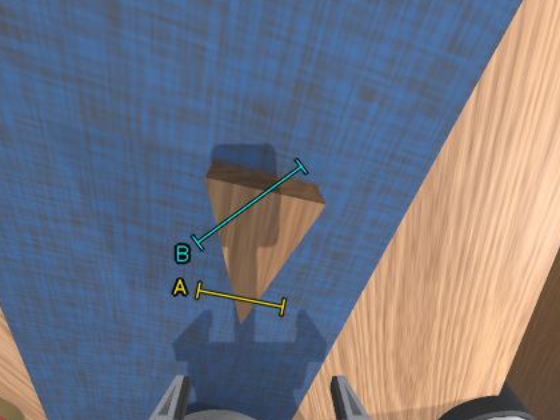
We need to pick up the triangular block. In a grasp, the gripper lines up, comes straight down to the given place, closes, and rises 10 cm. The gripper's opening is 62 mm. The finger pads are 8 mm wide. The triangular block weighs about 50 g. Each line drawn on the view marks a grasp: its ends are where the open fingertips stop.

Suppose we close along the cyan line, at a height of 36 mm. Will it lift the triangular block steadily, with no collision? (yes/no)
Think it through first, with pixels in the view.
Open fingertips: (197, 242) and (301, 166)
Way in: clear.
Between the pads: nothing. They close 2 mm short of it.
Answer: no
